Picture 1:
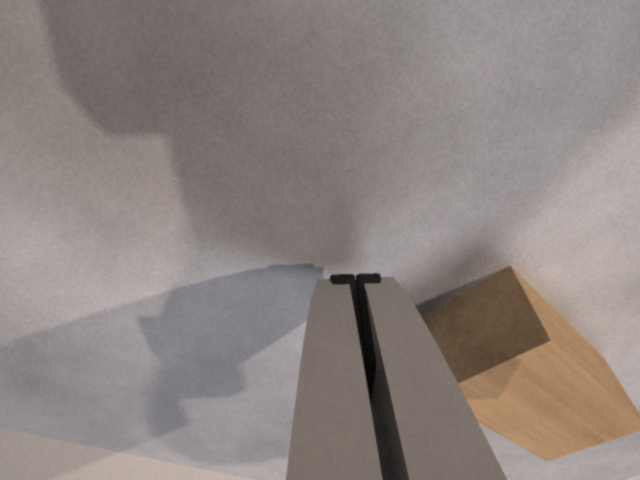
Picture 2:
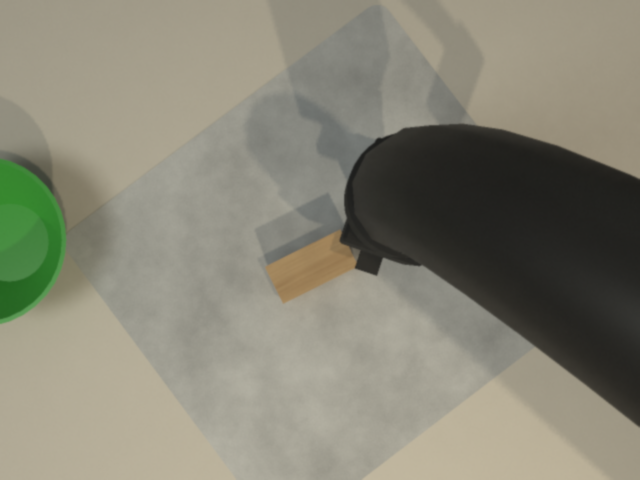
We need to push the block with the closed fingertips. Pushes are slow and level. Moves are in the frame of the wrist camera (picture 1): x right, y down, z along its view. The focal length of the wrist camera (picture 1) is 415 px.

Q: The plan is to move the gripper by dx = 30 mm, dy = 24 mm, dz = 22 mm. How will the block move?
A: It slides, and turns counterclockwise by about 20° (seen from above).
